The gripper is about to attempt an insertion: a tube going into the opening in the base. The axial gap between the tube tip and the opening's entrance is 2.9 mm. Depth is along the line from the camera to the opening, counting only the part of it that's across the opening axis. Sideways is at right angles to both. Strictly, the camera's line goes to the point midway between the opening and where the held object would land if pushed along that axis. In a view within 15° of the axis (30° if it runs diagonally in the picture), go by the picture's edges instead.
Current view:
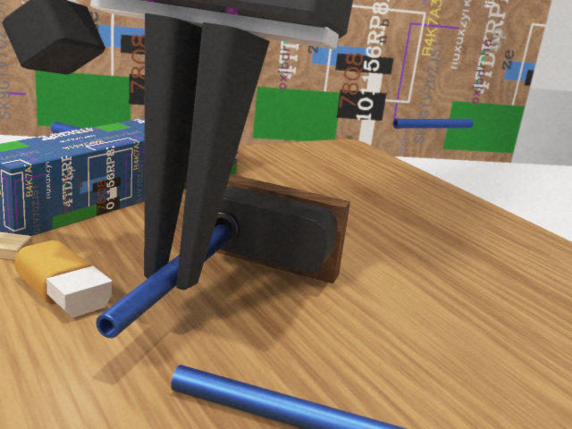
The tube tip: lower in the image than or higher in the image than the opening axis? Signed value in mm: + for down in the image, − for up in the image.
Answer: 2

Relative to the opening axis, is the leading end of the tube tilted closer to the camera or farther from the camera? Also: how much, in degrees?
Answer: 0 degrees
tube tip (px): [222, 233]
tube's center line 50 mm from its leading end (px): [171, 275]
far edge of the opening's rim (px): [215, 234]
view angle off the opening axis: 33 degrees
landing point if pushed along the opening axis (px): [225, 231]
